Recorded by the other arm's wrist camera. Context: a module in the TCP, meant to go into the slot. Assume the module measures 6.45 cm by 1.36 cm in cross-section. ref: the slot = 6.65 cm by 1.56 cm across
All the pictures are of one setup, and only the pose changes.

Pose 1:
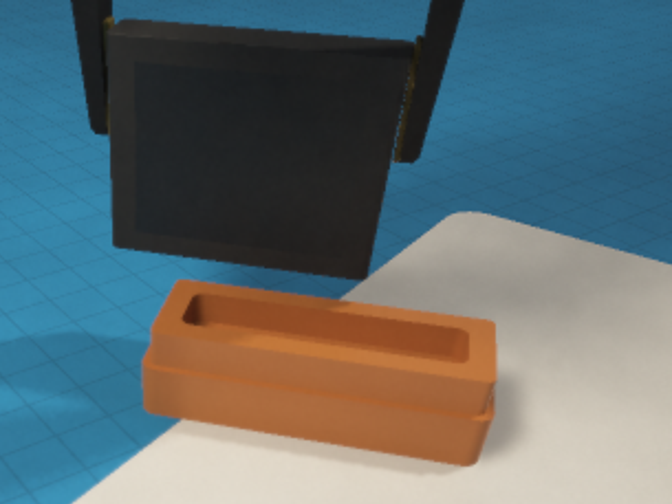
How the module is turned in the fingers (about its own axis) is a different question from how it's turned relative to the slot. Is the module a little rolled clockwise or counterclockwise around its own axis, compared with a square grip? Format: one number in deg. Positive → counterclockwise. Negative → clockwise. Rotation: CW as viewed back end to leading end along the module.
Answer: 0

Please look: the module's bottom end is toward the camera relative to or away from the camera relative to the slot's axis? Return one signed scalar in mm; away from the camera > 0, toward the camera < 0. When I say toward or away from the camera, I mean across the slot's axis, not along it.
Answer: 22.1

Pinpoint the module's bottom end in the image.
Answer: (240, 252)

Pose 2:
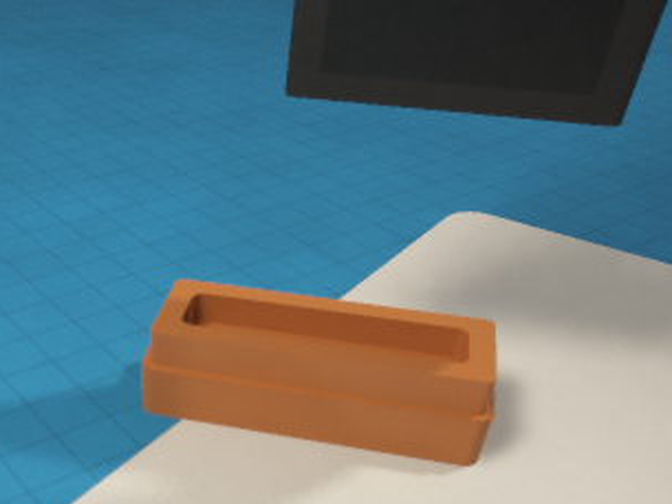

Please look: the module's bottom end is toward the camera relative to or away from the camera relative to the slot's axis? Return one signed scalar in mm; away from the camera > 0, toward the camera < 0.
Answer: 12.2

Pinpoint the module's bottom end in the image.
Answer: (446, 100)

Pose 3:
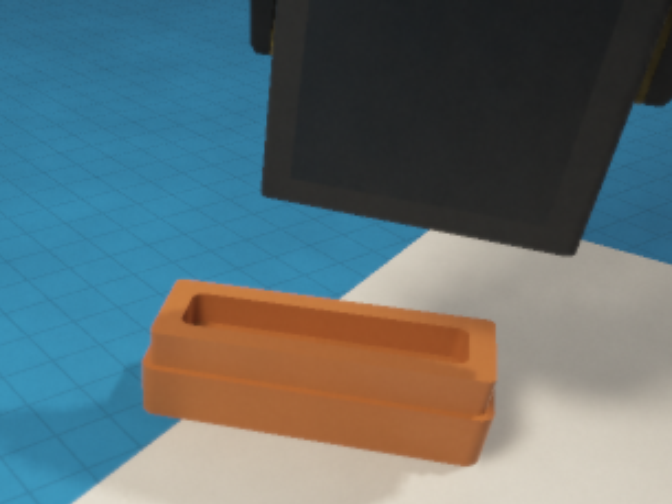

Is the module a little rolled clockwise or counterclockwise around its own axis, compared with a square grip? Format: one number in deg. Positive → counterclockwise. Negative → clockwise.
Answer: 0

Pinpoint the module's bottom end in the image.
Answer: (414, 211)

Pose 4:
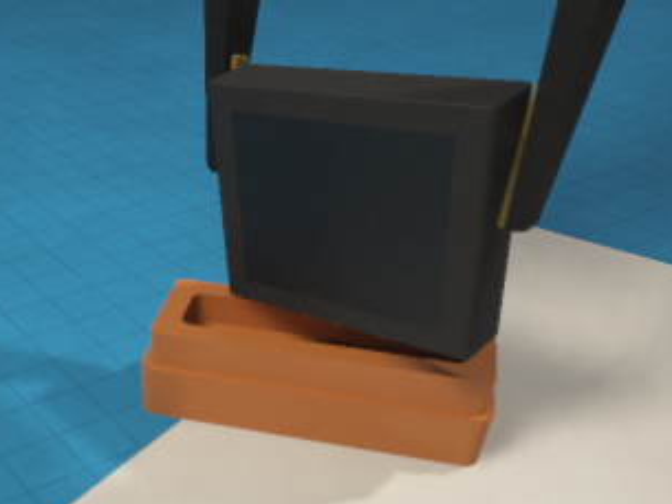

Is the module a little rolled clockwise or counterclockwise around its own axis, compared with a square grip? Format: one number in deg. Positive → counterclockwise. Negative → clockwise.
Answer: -1

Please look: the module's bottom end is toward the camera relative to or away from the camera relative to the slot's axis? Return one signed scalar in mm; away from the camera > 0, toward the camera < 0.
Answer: -0.8

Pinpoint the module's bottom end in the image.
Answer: (352, 310)
